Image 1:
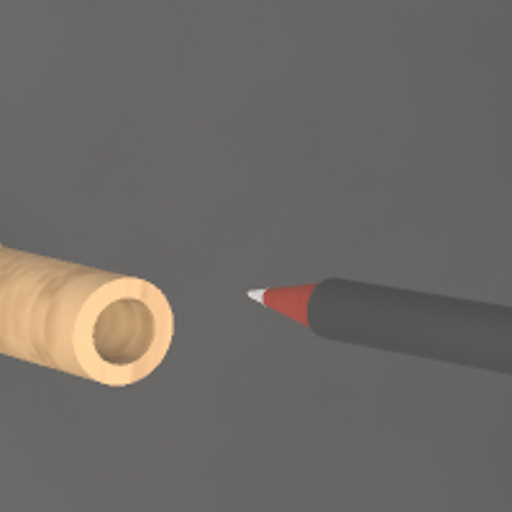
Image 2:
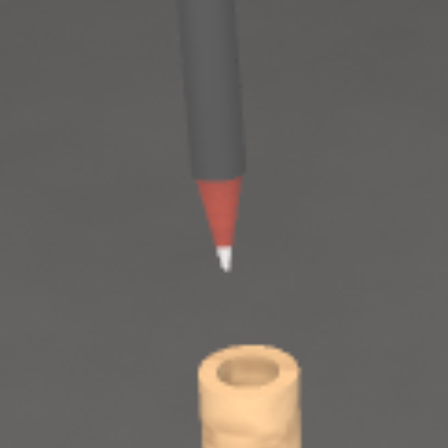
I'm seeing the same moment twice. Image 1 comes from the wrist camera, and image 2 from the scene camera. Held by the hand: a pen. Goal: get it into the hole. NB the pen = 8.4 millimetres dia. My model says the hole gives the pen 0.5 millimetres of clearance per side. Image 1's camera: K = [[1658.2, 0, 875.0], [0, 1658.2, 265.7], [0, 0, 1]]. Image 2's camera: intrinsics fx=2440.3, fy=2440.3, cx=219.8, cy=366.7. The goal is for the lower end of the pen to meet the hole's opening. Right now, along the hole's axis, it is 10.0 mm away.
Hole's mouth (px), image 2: (248, 371)
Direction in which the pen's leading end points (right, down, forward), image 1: [-0.86, -0.11, 0.50]
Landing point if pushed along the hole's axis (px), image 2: (229, 326)
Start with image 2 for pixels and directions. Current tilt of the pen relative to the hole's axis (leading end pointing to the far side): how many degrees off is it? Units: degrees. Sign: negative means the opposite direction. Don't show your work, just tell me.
-2
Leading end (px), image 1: (250, 293)
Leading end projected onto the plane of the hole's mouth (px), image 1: (204, 283)
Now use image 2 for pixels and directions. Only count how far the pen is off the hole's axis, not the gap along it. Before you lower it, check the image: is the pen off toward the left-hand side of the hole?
Yes
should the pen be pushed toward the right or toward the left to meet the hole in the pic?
toward the right
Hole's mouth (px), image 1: (124, 331)
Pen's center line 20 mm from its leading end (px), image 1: (350, 311)
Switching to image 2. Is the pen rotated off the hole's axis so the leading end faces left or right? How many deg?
Right, 1°
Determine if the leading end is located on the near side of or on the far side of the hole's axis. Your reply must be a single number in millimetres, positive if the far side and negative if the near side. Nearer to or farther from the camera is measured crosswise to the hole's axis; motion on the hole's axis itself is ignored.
13.3
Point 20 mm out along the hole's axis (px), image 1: (218, 356)
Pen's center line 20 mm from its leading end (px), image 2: (216, 147)
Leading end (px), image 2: (226, 269)
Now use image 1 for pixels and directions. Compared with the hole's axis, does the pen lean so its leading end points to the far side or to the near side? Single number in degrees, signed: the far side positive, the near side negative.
-1
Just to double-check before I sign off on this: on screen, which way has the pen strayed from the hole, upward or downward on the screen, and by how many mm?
Upward, 9.1 mm
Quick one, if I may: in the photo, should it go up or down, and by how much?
Down, 9.1 mm
